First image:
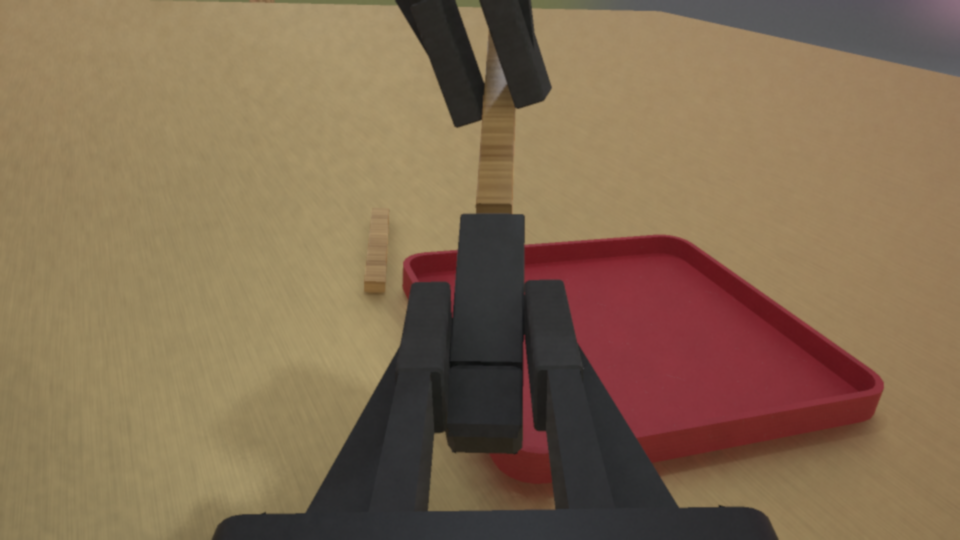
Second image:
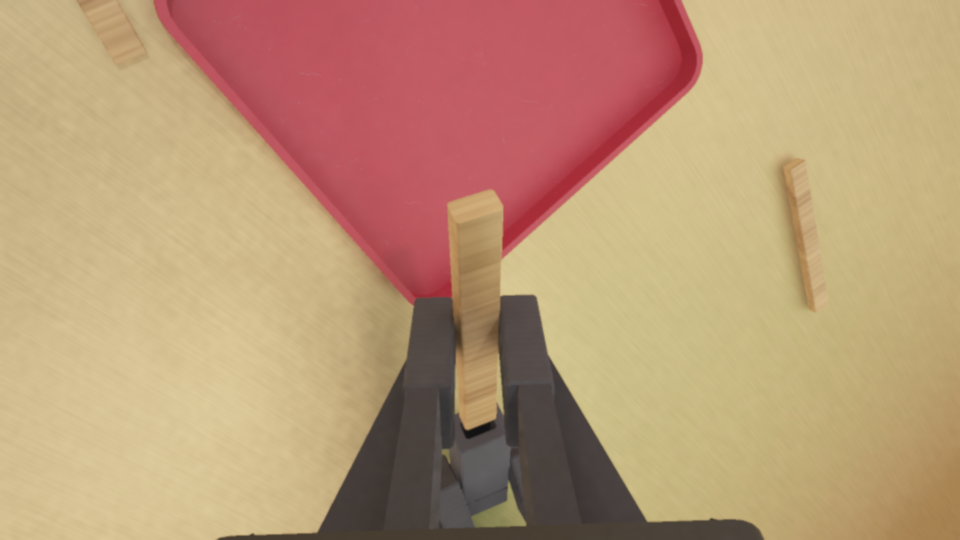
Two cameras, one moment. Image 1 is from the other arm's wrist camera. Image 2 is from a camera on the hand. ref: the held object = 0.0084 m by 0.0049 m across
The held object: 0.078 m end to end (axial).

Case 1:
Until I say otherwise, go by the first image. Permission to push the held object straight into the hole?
Yes. It's lined up and straight, so guide it straight in.

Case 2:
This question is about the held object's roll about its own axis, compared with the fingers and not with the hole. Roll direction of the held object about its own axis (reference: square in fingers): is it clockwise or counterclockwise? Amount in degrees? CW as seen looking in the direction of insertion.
Counterclockwise, 21 degrees
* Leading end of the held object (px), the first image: (494, 210)
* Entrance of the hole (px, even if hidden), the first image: (493, 228)
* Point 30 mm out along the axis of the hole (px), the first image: (497, 136)
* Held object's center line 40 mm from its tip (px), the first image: (500, 95)
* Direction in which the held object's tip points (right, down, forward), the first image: [-0.05, 0.80, -0.59]
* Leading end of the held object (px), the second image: (477, 415)
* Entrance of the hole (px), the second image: (478, 425)
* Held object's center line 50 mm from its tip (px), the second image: (476, 303)
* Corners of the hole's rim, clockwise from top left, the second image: (458, 422), (489, 410), (497, 427), (466, 440)
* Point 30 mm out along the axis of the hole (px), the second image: (476, 368)
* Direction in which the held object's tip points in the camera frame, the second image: [0.00, 0.60, 0.80]
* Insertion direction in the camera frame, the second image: [0.01, 0.59, 0.80]
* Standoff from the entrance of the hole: 5.4 mm
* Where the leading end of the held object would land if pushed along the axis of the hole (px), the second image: (478, 425)
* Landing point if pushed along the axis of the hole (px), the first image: (493, 228)

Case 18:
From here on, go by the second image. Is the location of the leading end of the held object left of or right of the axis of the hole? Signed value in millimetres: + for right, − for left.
0.0
